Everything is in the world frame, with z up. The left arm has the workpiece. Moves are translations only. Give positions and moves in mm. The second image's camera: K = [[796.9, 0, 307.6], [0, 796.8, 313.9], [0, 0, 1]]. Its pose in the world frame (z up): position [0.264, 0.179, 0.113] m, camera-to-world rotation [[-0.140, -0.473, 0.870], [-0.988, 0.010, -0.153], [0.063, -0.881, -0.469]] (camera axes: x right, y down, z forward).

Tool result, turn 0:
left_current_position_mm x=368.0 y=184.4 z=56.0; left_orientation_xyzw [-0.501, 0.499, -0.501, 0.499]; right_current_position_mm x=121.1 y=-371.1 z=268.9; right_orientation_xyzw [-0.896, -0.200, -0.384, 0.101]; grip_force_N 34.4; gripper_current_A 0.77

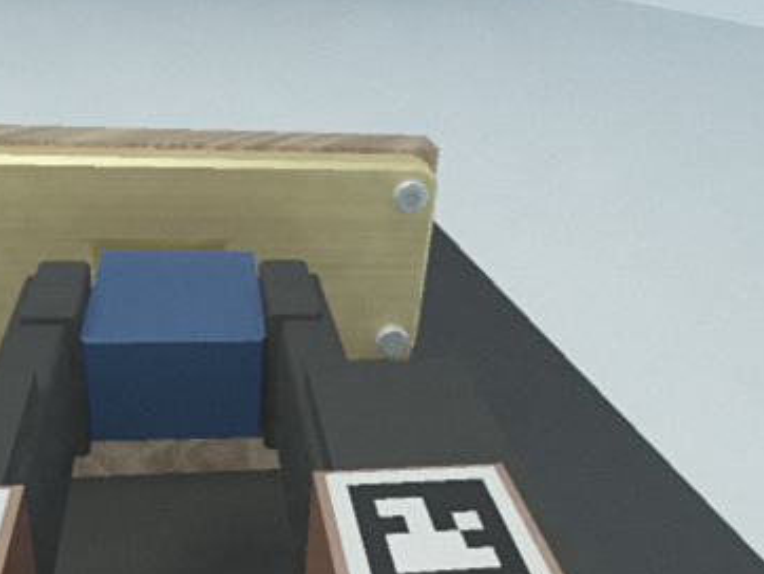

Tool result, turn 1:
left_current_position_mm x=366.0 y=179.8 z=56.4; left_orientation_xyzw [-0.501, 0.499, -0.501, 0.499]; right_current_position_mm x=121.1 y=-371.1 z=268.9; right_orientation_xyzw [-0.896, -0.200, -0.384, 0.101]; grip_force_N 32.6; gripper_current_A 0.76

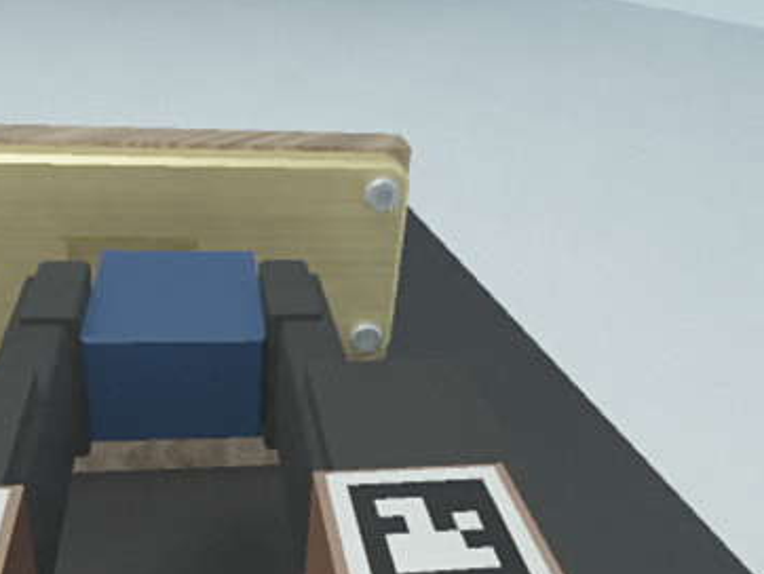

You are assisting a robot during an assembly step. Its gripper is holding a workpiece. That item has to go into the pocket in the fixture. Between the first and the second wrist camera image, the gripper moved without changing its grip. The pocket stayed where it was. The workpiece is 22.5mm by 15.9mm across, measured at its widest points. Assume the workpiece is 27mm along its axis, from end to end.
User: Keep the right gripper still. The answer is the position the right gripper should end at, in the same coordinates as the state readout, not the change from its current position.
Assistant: x=121.1 y=-371.1 z=268.9

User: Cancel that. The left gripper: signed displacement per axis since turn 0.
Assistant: x=-2.0 y=-4.6 z=0.4

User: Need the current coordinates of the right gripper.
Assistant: x=121.1 y=-371.1 z=268.9
